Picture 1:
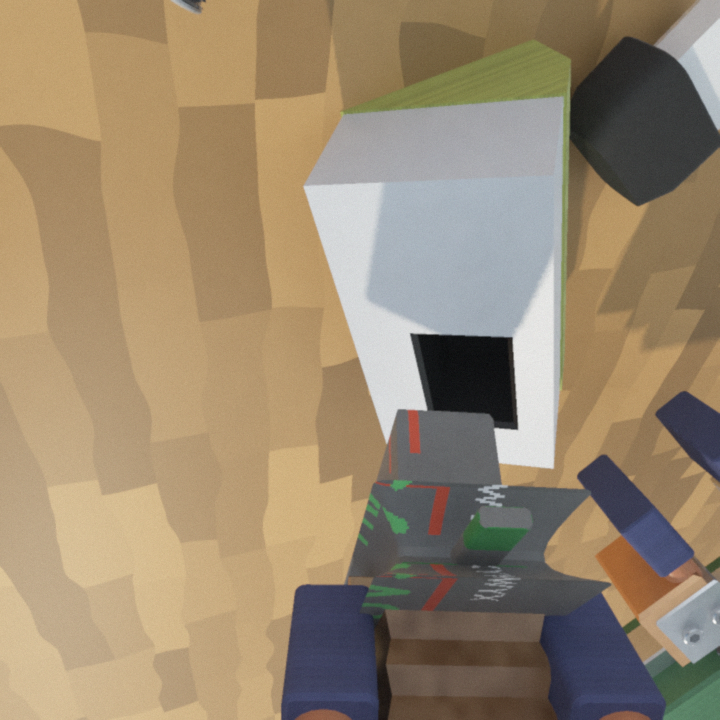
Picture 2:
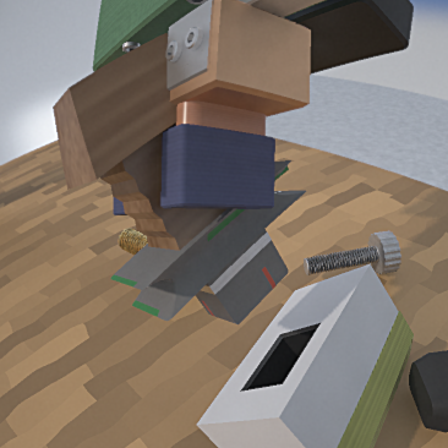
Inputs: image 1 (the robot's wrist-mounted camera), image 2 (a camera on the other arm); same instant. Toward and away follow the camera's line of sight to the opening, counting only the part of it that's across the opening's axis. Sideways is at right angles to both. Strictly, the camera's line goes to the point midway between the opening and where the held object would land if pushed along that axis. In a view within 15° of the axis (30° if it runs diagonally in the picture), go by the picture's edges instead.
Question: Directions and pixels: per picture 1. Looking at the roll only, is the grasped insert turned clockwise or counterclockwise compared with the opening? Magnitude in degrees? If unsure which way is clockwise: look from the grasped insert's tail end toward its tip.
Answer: clockwise, 19 degrees
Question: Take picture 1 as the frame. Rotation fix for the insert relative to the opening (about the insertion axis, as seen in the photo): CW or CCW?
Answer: CCW
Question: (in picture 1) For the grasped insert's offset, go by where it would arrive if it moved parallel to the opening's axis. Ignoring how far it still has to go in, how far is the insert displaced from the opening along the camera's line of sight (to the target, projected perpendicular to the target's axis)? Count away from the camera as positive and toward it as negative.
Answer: -6 mm
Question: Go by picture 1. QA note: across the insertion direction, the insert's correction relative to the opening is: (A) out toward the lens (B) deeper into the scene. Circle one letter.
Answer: B
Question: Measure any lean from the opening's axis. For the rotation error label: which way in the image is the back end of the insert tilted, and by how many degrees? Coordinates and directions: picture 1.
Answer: Right, 15°
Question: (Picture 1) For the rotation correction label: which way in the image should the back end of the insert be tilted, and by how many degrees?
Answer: Left, 15°
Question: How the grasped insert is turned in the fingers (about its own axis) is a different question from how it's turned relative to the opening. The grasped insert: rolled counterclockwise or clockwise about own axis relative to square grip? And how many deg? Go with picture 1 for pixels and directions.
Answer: clockwise, 4 degrees
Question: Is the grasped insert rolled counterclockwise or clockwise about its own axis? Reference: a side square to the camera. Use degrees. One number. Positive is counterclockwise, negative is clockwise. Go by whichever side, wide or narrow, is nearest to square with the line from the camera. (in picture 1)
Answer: -13
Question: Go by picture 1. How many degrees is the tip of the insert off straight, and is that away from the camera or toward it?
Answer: 5°, toward the camera
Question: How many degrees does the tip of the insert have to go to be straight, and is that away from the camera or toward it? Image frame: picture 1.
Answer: 5°, away from the camera
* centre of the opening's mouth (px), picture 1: [467, 384]
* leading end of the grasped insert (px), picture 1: [429, 445]
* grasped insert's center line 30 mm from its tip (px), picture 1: [443, 657]
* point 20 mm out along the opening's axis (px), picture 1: [447, 480]
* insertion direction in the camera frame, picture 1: [0.26, -0.74, 0.63]
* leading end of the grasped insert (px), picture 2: [249, 294]
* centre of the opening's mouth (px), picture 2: [281, 356]
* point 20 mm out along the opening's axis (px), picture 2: [239, 302]
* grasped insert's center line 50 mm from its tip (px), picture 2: [152, 143]
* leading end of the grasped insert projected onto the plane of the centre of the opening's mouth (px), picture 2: [285, 342]
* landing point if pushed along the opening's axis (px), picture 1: [449, 358]
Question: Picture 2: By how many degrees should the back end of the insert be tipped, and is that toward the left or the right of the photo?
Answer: 3°, toward the left.
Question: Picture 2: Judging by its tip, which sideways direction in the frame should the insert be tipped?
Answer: Right
